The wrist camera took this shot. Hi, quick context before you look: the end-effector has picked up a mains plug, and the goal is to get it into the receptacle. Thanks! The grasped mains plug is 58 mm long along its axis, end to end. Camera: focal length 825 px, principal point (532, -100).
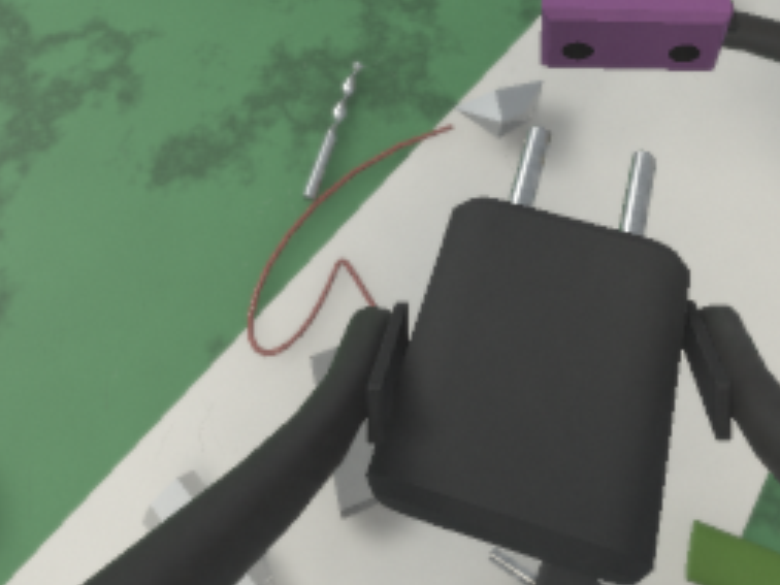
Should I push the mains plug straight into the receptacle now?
No. Tilt the mains plug's back end 13° to the right, pivoting on its tip. Shift the mains plug 0.0076 m to the right and 0.0103 m nearer to the camera. Then push it straight in.

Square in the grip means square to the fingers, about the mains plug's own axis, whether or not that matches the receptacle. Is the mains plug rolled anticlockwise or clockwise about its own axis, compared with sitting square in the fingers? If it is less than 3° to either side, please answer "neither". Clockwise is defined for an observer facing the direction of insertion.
neither

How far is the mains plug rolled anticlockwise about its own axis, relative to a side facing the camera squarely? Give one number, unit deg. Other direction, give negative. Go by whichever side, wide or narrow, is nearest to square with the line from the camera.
+3

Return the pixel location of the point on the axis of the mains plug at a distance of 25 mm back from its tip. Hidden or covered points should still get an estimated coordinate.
(560, 285)

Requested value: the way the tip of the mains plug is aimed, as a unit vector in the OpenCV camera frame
[0.25, -0.72, 0.65]

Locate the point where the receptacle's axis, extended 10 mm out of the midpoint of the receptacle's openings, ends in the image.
(634, 103)

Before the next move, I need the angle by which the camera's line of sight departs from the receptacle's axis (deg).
58

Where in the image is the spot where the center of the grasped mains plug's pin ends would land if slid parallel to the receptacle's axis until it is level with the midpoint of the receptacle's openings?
(590, 83)
